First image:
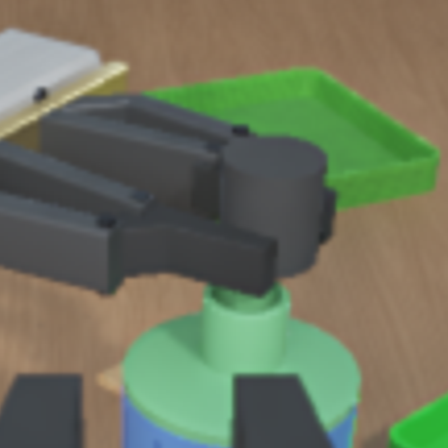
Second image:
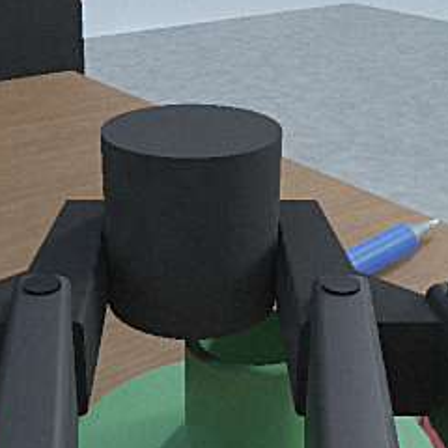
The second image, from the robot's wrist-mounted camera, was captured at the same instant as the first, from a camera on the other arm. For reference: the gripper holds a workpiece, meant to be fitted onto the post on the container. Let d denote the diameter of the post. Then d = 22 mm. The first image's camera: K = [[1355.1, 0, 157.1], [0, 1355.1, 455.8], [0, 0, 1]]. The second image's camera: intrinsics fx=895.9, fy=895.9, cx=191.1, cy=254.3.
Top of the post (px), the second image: (254,334)
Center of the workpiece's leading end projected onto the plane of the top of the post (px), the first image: (265,277)
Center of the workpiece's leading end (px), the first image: (267,255)
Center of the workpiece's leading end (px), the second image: (191,298)
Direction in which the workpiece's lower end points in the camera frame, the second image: [0.00, 0.91, 0.42]
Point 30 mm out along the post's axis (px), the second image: (261,150)
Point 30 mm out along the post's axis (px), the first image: (254,183)
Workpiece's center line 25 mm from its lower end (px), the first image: (274,163)
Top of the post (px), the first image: (246,294)
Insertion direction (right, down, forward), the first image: [-0.02, 0.80, 0.60]
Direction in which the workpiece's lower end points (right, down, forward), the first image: [-0.02, 0.80, 0.60]
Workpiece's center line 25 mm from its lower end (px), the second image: (191,141)
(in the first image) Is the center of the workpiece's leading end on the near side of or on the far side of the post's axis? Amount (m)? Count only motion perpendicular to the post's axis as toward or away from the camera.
Far side, 0.0089 m
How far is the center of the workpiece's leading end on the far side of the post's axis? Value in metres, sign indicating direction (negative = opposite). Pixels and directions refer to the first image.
0.0089
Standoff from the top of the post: 0.0064 m
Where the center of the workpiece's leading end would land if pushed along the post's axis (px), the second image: (191,335)
